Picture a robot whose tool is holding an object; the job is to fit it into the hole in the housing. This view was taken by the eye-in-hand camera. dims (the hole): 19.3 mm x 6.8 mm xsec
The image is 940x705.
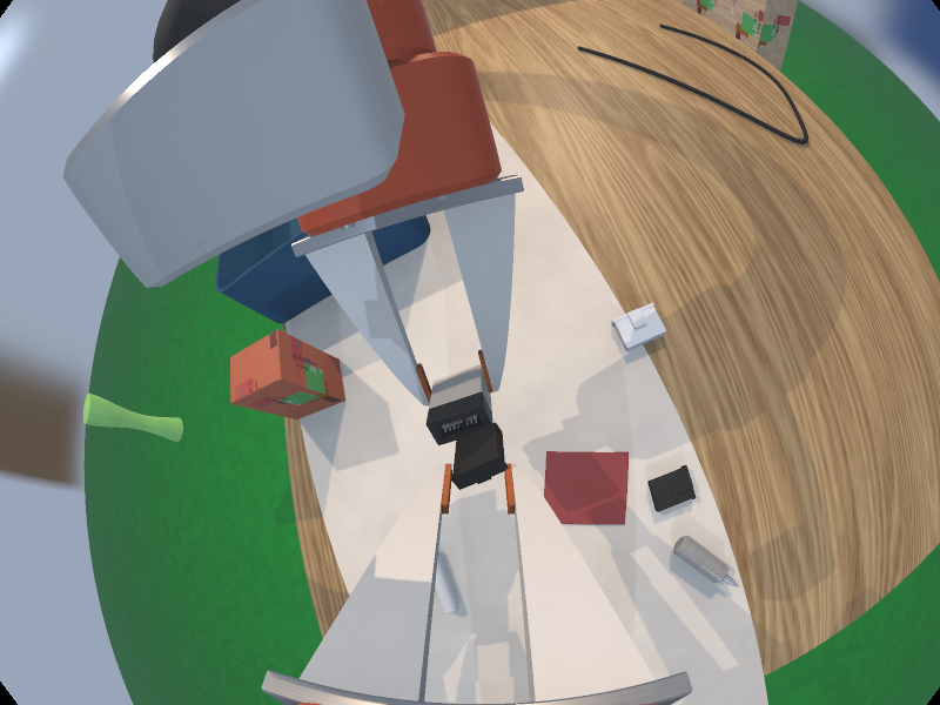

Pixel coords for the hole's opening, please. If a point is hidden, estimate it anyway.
(459, 426)

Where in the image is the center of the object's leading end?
(479, 436)

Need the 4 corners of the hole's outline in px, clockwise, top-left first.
(435, 427), (478, 414), (484, 426), (442, 439)

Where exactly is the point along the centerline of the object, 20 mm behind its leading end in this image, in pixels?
(478, 466)

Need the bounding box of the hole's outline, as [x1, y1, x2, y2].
[435, 414, 484, 439]

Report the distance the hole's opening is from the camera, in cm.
15.1 cm

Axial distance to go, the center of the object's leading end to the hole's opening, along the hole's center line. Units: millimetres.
2.1 mm

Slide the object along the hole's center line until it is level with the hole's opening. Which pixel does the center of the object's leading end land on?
(479, 433)

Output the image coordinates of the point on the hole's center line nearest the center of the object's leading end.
(459, 430)

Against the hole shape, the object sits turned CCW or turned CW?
CCW

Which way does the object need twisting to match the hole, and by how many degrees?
Clockwise, 8.9°

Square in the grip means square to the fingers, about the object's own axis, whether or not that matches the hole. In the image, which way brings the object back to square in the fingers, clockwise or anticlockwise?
clockwise

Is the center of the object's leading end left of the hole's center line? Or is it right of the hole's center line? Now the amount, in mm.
Right, 8.2 mm

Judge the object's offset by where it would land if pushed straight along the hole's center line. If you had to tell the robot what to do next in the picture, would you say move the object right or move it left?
I'd say move it left.

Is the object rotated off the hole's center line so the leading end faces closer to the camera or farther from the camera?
Farther

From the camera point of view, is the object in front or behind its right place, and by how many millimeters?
Behind, 3.4 mm

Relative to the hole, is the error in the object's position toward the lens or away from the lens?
Away from the lens

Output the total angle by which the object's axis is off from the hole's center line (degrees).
4.9°
